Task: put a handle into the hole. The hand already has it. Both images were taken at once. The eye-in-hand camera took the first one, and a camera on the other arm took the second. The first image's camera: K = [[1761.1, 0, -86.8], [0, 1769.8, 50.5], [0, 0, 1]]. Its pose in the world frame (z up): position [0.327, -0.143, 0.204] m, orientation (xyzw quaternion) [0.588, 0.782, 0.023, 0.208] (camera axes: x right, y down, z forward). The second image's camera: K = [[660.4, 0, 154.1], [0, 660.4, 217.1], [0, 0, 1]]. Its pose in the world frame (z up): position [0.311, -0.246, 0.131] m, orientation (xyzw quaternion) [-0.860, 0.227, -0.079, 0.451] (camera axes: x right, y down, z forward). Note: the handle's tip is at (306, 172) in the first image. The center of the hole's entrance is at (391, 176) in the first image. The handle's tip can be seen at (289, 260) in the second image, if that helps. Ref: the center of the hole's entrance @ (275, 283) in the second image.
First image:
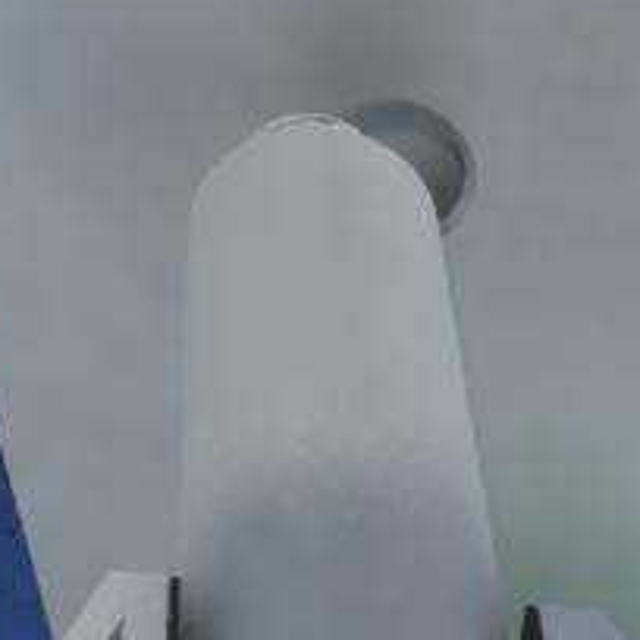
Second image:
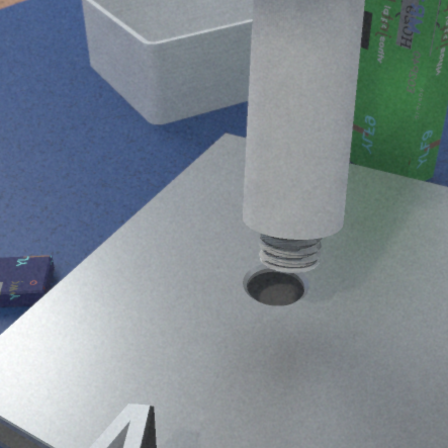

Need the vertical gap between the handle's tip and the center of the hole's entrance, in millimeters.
16.9
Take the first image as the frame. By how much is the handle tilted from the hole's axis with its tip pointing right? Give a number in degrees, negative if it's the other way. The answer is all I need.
-9
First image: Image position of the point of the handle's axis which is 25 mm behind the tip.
(316, 308)
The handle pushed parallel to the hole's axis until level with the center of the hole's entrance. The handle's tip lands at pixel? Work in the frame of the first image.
(320, 123)
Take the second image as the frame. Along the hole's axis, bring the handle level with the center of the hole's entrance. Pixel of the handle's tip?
(286, 307)
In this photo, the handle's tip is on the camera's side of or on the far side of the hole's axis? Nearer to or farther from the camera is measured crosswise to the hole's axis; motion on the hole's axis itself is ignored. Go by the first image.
Camera's side
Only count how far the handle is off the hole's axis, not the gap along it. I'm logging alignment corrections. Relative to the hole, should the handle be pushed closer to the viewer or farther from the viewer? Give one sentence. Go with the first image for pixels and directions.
It should be pushed farther from the viewer.
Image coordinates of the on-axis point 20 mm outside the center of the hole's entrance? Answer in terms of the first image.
(382, 240)
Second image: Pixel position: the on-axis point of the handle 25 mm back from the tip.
(295, 170)
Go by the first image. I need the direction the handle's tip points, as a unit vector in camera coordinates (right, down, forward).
[0.16, -0.47, 0.87]
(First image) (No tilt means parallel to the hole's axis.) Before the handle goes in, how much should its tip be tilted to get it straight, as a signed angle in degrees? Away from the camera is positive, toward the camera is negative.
+10°
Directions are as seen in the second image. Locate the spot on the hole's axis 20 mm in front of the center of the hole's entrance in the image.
(278, 228)
